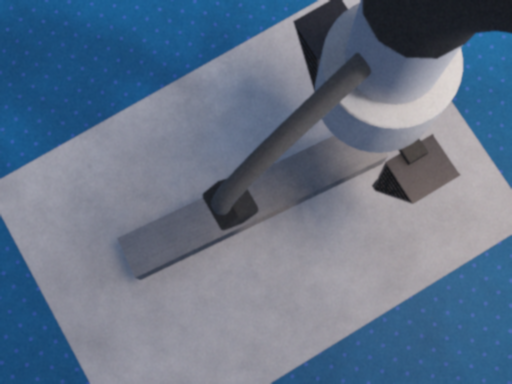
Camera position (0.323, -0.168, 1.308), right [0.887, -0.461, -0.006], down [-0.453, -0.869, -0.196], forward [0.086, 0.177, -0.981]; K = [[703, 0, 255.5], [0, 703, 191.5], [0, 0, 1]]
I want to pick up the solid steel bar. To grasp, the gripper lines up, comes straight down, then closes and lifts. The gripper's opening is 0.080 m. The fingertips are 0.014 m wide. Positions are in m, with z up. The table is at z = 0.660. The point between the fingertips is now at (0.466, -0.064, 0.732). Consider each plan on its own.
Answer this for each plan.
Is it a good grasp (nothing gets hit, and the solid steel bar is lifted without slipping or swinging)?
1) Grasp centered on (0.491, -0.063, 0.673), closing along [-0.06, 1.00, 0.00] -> No
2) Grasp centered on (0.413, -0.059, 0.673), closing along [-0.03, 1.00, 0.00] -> No
